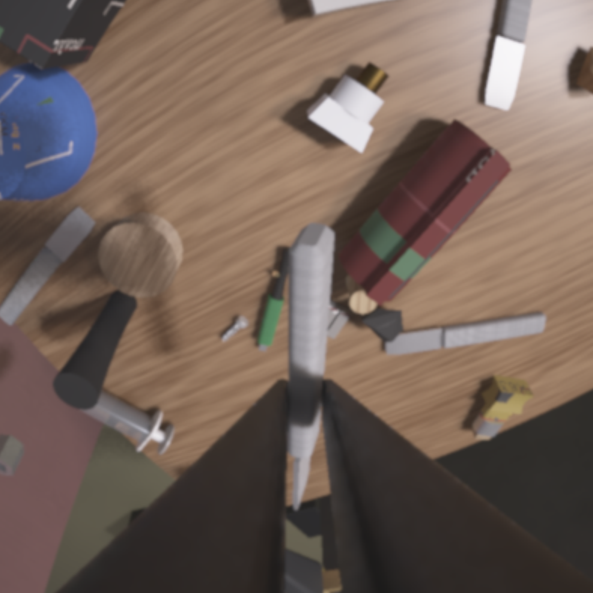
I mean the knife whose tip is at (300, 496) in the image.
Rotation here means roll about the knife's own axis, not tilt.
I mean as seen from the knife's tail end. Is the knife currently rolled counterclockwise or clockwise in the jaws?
clockwise
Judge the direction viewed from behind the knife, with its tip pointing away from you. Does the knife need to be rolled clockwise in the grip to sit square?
no
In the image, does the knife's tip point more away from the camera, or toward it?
away
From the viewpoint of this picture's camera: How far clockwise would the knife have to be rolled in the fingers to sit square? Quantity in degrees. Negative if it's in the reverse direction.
-16
